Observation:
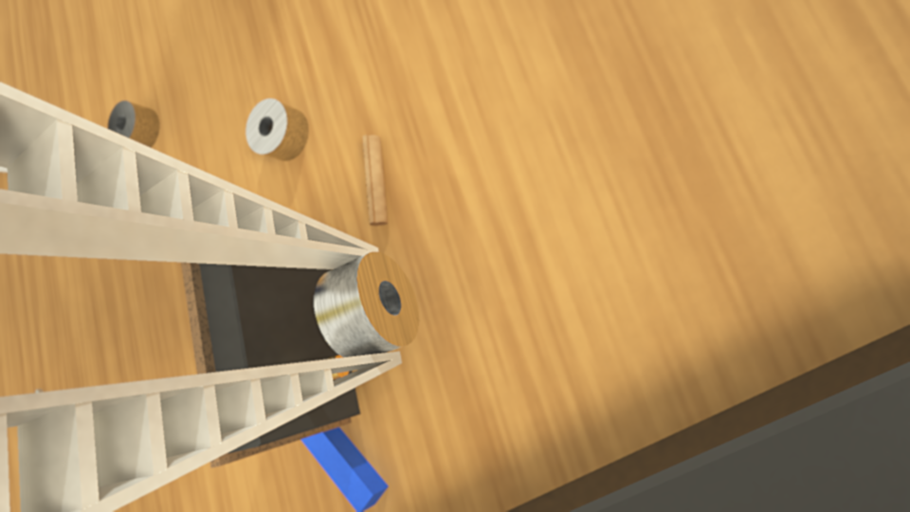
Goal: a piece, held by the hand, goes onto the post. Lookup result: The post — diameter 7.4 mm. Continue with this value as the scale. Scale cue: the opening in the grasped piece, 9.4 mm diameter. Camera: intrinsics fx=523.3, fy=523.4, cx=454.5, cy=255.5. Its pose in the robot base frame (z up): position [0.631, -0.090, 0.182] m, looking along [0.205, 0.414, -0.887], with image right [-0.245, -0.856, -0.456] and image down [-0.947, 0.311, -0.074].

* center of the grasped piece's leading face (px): (348, 315)
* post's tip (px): (341, 366)
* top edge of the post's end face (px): (338, 355)
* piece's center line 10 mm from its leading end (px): (377, 303)
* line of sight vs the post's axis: 50.5°
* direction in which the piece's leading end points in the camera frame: [-0.84, 0.36, 0.40]
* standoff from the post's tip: 28.4 mm
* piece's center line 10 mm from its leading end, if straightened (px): (377, 305)
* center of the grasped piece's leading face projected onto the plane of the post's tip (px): (272, 341)
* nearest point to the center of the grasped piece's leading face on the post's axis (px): (411, 345)
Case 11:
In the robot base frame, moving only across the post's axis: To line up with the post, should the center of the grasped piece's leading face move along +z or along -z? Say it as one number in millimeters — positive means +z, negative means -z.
-27.7
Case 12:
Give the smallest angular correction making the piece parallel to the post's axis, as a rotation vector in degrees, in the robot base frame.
[0, 0, -3]
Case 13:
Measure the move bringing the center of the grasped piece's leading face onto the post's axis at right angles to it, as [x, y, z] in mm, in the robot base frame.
[-10.4, 0.0, -27.7]
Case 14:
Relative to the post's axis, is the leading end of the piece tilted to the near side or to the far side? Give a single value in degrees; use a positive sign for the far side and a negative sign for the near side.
-0.5
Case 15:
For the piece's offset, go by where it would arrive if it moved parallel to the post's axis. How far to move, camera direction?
26.2 mm away from the camera.
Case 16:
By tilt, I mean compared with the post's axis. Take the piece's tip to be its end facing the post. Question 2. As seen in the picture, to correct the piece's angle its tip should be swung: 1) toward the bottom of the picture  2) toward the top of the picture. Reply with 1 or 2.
2
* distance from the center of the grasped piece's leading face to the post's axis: 29.6 mm
